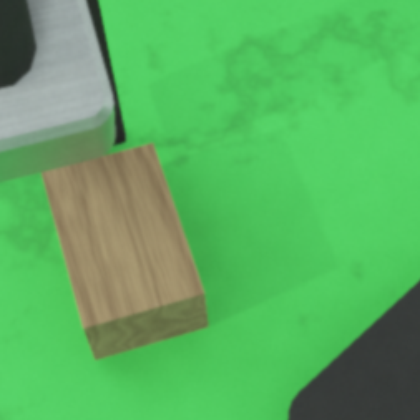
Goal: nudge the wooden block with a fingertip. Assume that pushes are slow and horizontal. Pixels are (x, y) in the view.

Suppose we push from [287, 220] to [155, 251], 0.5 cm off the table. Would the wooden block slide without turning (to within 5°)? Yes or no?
Yes
